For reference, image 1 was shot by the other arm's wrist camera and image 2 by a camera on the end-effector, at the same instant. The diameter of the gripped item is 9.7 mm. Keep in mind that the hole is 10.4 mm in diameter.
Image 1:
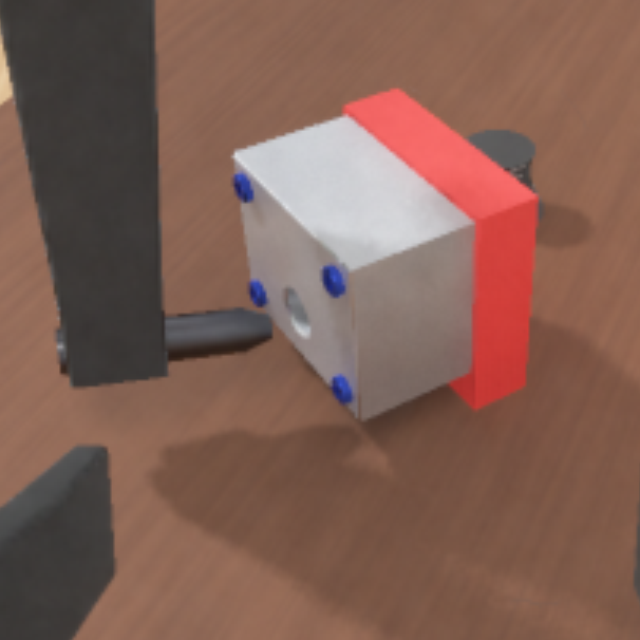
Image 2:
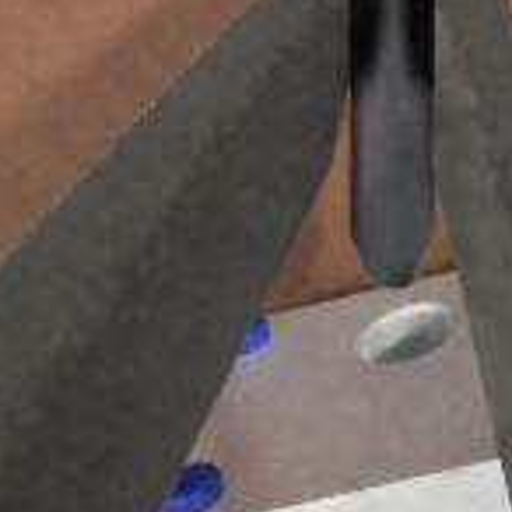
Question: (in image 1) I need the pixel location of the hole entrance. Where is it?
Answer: x=296, y=311
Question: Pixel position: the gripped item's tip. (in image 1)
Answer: x=270, y=326
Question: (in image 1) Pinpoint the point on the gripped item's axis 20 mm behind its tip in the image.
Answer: x=175, y=338
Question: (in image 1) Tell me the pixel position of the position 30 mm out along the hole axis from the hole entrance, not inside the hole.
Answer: x=166, y=363
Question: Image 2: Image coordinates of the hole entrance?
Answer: x=407, y=332
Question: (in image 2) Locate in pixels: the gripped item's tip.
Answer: x=392, y=275
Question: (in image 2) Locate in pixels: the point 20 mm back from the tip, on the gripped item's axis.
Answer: x=393, y=112
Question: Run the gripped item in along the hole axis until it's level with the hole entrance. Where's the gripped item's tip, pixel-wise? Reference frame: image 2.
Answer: x=407, y=327
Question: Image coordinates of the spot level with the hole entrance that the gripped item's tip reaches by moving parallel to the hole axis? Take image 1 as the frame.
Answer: x=296, y=316
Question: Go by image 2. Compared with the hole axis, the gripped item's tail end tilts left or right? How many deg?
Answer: 15° right
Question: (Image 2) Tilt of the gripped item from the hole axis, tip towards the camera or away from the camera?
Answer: Away
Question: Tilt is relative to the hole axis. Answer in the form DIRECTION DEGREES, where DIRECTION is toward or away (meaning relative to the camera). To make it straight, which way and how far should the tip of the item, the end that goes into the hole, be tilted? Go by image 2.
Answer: toward 9
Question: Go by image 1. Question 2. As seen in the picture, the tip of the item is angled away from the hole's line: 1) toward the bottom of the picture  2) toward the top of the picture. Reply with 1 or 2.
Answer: 1
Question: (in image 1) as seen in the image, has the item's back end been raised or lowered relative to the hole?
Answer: it's been raised.
